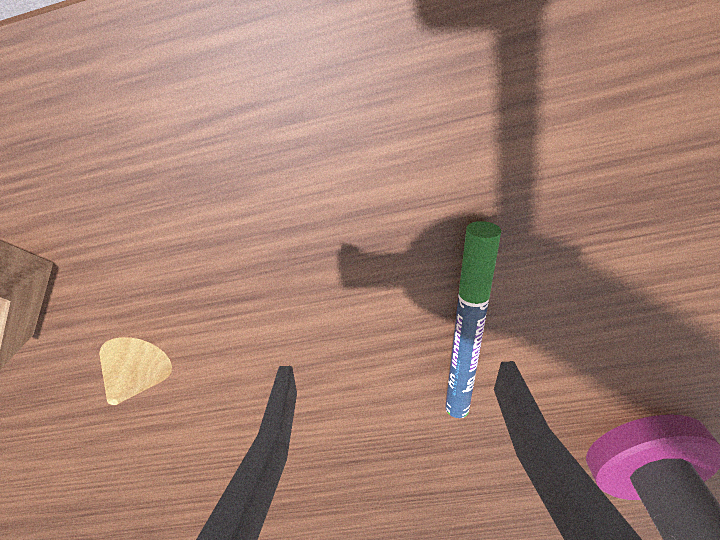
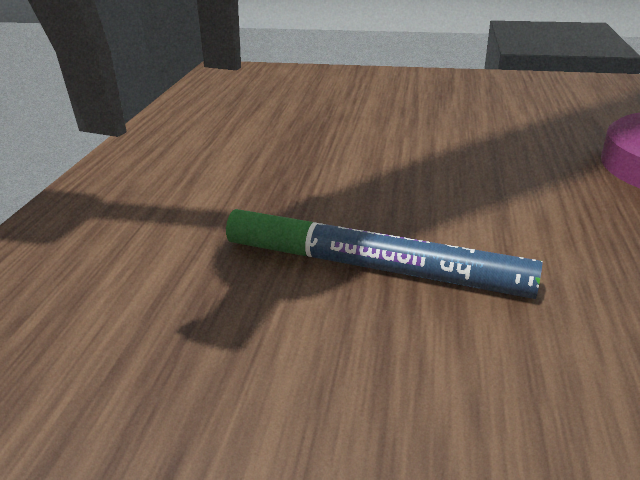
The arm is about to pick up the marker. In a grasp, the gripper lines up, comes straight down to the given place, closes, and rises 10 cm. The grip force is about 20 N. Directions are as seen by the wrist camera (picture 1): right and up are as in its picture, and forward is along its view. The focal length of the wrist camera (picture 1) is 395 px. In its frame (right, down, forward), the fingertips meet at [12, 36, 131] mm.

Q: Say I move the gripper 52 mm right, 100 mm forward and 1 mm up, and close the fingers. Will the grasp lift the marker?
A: Yes.

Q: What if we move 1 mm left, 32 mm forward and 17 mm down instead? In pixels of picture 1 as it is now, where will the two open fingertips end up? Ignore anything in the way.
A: [305, 400] and [468, 397]

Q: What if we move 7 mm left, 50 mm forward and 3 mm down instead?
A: [298, 356] and [444, 353]

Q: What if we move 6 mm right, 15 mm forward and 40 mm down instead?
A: [316, 478] and [498, 475]

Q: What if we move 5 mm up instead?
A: [294, 364] and [497, 360]
